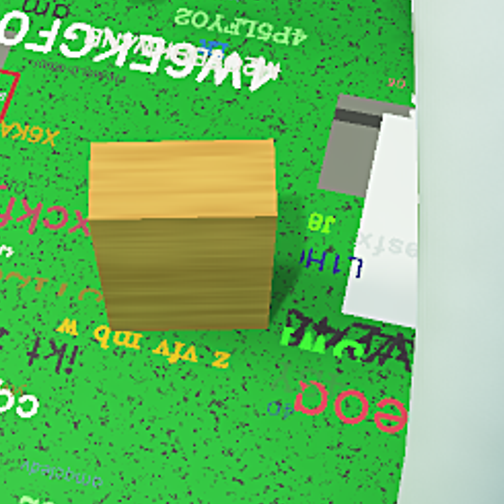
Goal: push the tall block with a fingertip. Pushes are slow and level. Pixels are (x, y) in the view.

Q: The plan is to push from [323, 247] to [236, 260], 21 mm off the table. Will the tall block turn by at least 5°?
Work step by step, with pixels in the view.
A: In the view, it goes mostly left.
The center of mass is at [185, 242]. Projected to the push's height, it's at [187, 272].
The push's line passes through the center of mass.
Pushing left, through the center of mass, slides it with almost no turn.
Answer: No
